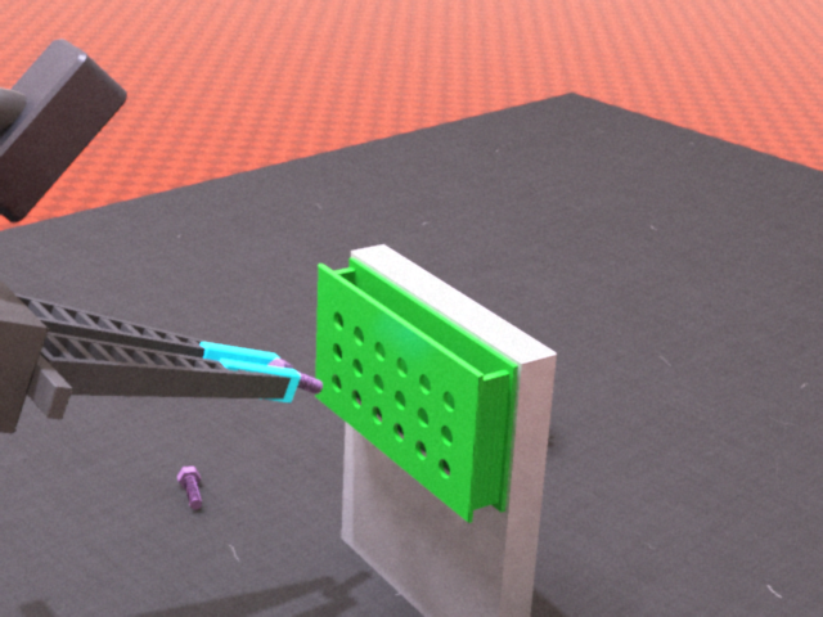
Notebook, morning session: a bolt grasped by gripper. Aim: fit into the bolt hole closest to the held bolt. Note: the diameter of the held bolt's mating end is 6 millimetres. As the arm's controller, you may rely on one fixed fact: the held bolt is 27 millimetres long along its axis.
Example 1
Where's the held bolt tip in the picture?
(317, 387)
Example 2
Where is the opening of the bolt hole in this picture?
(336, 383)
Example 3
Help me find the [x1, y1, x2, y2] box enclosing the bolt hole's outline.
[331, 374, 341, 391]
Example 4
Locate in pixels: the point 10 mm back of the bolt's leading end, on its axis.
(301, 381)
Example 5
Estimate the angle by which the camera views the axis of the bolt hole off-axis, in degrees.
62°
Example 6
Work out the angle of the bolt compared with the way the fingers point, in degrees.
14°
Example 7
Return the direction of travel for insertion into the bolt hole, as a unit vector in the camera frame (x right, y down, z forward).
[0.83, -0.19, 0.52]
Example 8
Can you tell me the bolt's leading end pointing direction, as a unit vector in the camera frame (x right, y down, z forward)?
[0.59, 0.30, 0.75]
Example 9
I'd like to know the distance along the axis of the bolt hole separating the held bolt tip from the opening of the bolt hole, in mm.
8.9 mm
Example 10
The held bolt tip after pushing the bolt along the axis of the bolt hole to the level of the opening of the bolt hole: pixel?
(336, 382)
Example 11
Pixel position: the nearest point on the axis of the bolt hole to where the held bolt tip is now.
(318, 387)
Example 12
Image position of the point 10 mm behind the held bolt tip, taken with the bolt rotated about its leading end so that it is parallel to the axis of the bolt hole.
(296, 393)
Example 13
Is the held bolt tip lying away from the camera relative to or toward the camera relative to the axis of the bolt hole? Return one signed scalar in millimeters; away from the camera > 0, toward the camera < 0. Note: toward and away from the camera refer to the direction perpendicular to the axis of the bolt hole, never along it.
0.2
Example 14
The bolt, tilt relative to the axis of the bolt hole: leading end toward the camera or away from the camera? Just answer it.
away
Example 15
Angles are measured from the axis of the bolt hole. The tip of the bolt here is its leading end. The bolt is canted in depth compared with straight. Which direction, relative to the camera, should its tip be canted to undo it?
Toward the camera
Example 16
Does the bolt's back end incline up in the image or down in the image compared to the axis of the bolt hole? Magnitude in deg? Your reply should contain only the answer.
up, 24°
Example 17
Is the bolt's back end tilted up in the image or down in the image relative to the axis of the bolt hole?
up
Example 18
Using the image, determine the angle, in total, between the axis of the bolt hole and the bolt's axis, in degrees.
34°
